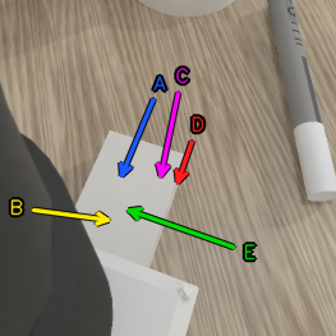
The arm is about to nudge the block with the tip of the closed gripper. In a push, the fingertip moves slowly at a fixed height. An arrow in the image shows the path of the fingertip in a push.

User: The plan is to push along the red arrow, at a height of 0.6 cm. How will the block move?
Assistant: It slides, and turns clockwise by about 10° (seen from above).
